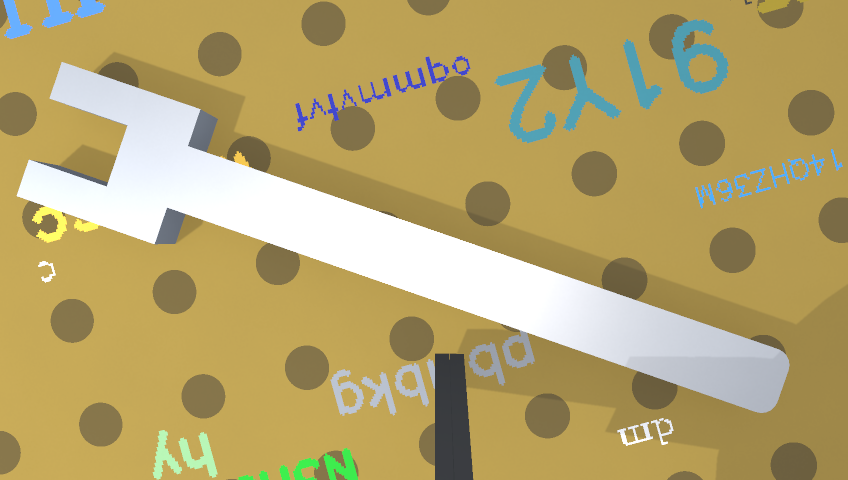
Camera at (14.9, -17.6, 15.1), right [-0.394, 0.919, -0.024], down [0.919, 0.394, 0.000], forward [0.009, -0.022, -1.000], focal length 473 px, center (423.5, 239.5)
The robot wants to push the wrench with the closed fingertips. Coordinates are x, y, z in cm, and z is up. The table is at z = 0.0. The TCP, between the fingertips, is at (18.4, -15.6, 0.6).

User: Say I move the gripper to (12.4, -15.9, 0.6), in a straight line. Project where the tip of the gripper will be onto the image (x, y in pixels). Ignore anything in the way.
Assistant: (516, 188)

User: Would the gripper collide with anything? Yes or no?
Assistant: Yes
